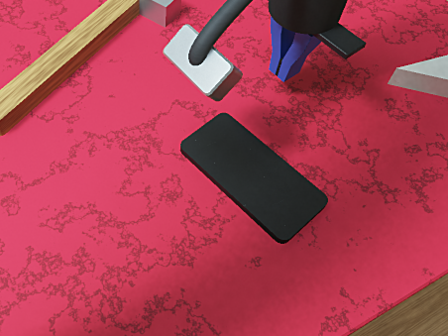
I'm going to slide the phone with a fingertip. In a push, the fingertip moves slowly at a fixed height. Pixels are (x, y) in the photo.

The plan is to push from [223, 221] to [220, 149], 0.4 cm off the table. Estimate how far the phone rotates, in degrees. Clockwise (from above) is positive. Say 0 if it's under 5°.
23

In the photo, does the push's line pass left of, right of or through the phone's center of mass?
Left of it
